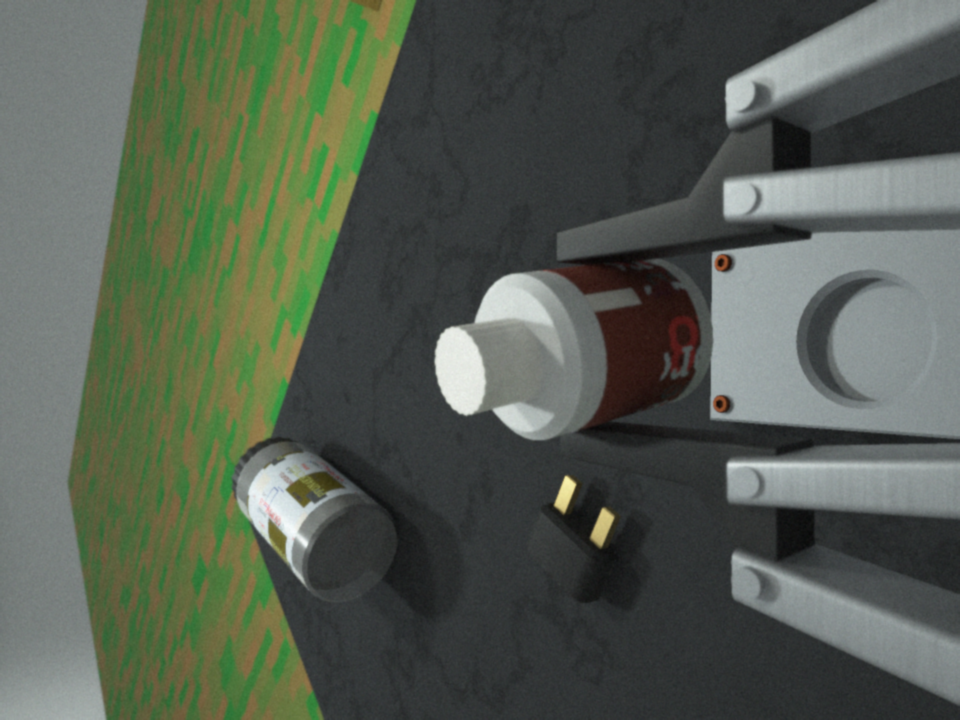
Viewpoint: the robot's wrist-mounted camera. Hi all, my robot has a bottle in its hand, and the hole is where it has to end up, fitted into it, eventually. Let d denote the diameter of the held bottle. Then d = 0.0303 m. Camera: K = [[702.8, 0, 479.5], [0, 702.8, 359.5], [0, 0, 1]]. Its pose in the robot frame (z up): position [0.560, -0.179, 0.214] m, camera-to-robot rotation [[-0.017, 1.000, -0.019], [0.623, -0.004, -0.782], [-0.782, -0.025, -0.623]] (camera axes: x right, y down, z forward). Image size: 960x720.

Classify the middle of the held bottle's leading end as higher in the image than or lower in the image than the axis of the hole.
lower
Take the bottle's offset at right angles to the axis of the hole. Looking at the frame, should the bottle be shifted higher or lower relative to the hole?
Higher
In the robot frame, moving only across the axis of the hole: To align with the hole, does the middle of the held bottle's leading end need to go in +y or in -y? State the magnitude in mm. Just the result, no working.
0 mm
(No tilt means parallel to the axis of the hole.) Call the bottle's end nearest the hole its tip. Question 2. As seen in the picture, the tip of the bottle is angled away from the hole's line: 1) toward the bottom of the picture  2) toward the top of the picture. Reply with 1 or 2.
2
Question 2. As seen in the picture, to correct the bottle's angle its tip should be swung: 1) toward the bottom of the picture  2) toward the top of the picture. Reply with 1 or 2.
1
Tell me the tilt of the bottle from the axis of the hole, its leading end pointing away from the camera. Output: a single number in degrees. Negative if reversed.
2
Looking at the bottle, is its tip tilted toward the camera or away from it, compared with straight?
away
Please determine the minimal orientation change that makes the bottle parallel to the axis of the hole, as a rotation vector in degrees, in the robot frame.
[1, -11, -1]
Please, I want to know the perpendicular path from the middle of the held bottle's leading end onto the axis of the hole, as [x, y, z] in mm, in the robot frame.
[-1.4, -0.3, 0.0]
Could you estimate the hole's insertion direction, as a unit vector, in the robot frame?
[0.00, 0.09, -1.00]
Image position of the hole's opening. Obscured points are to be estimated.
[860, 339]
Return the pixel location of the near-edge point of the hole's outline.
[927, 344]
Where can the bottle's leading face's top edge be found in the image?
[655, 267]
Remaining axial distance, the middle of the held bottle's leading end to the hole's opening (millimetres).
80 mm
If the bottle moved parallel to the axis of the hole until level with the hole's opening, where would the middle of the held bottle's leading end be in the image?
[862, 344]
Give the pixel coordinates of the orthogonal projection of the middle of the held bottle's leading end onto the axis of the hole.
[656, 323]
